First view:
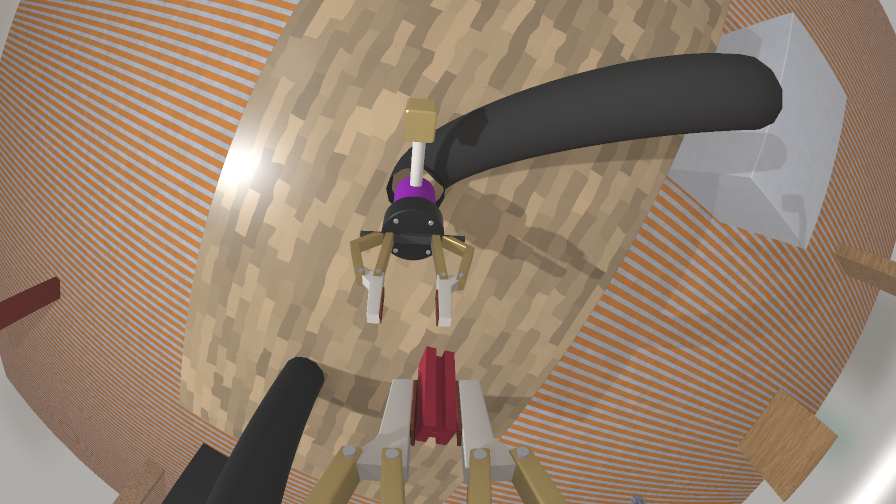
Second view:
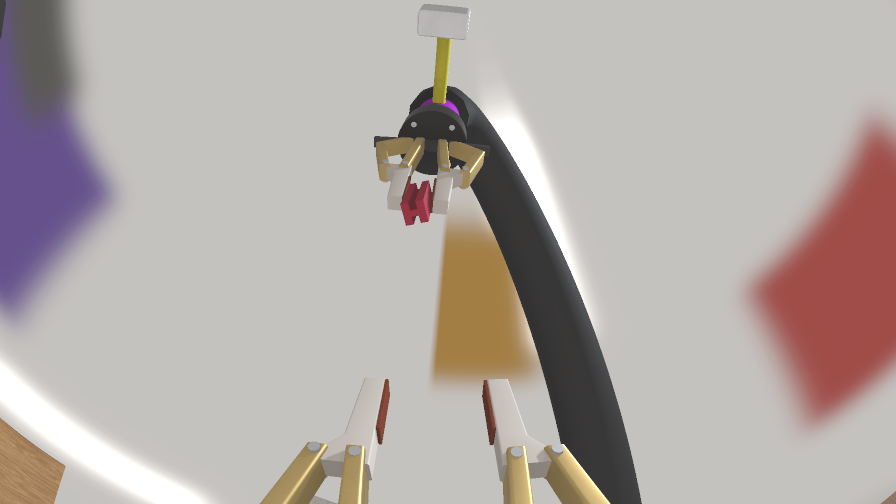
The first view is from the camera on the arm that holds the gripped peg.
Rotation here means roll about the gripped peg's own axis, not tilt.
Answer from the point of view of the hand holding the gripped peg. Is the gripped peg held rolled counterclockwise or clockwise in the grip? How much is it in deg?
clockwise, 17.3°
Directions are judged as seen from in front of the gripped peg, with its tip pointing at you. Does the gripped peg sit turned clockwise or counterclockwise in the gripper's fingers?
counterclockwise
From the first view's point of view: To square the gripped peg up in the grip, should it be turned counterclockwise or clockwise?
counterclockwise
